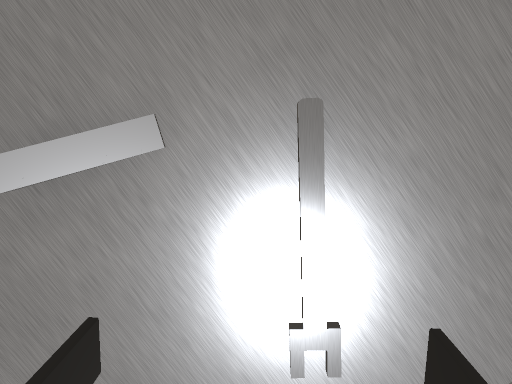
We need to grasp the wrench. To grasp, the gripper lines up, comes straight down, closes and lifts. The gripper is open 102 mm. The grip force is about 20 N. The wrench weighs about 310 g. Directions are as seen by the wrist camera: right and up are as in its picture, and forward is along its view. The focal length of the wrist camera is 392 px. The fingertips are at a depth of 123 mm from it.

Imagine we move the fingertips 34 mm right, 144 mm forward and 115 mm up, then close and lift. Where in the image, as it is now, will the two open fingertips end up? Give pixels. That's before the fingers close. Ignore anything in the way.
(233, 94) and (384, 96)

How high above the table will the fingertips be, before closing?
5 mm

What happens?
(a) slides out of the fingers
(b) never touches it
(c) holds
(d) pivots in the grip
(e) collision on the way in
d

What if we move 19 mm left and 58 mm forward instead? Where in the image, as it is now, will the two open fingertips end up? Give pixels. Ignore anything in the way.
(109, 296) and (330, 303)

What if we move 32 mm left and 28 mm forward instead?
(45, 317) and (310, 325)

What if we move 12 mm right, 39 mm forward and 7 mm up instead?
(166, 290) and (414, 298)

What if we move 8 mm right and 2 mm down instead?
(125, 352) and (452, 363)

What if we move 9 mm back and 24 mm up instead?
(88, 274) and (439, 285)
